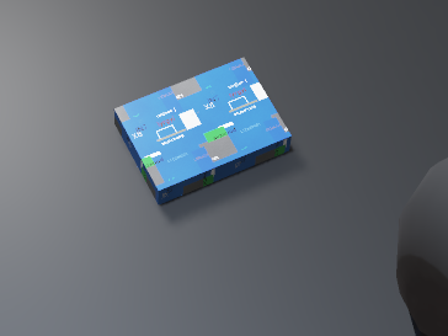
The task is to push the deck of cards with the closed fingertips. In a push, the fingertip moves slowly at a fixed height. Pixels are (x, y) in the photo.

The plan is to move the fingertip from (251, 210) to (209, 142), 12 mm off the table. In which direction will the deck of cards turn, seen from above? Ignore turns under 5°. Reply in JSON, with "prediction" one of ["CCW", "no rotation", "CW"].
{"prediction": "no rotation"}

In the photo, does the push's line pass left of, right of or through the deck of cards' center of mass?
Through it

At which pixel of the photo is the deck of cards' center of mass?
(201, 129)
